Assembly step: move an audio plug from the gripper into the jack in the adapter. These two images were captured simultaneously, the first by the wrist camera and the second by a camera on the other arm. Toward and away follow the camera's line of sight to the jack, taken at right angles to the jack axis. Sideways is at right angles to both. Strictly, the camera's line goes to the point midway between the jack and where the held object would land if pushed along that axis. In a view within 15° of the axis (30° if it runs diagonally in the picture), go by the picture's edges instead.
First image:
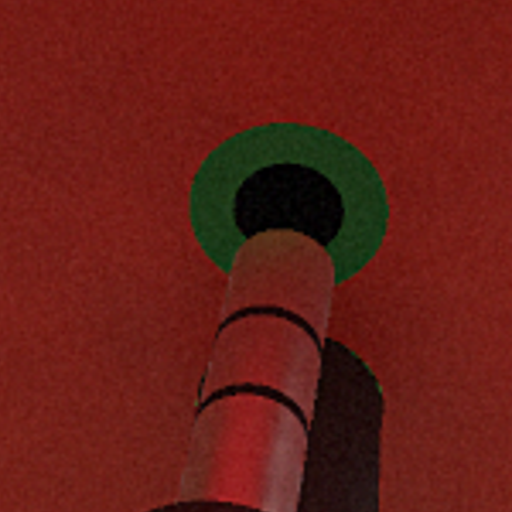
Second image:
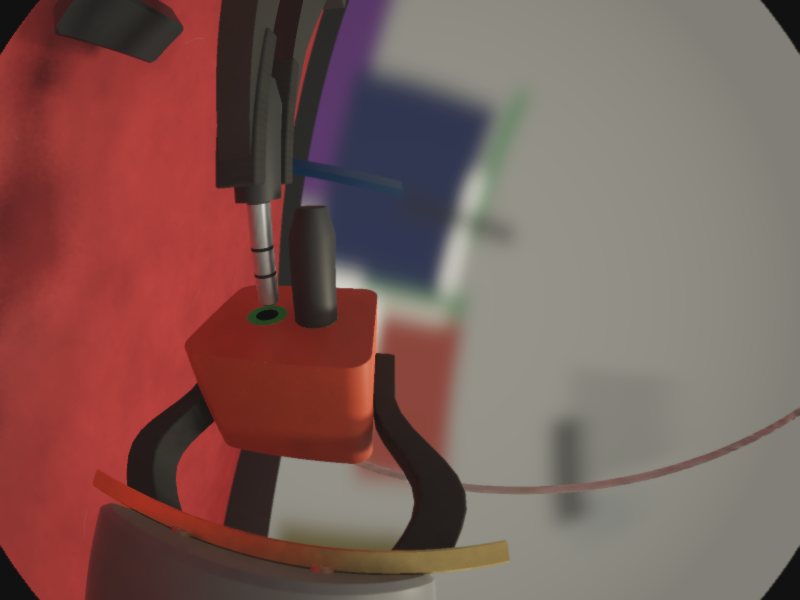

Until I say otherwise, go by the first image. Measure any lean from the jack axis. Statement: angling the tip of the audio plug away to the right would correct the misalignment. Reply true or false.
false

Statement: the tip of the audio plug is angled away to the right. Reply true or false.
true

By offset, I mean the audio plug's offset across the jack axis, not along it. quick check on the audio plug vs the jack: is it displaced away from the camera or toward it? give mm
away from the camera, 1.4 mm

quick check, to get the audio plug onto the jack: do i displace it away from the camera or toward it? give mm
toward the camera, 1.4 mm
